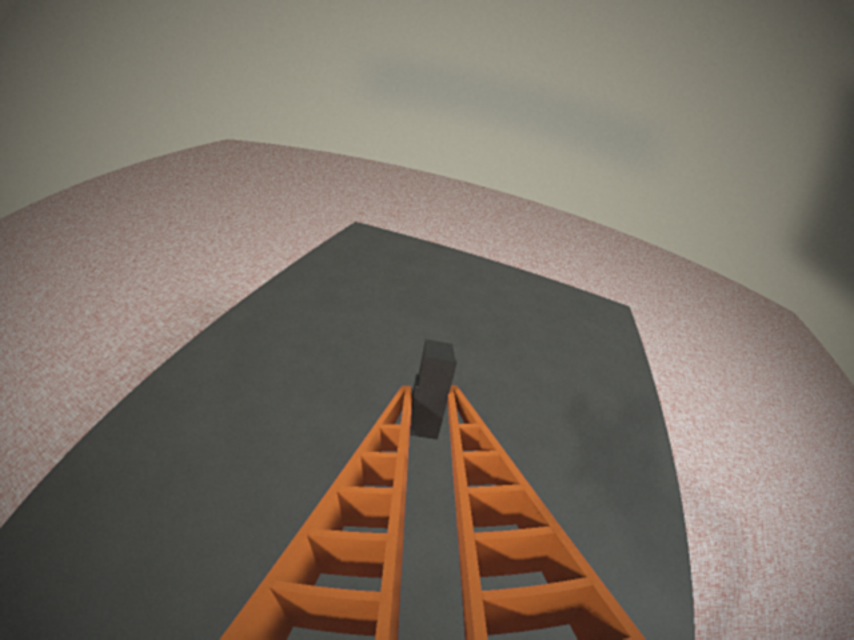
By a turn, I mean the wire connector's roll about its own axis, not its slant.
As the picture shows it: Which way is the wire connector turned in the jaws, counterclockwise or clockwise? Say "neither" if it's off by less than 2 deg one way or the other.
clockwise
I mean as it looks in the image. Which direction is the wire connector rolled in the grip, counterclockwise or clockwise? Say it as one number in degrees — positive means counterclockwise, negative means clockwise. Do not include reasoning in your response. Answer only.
-11
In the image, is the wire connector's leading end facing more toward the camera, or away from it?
away
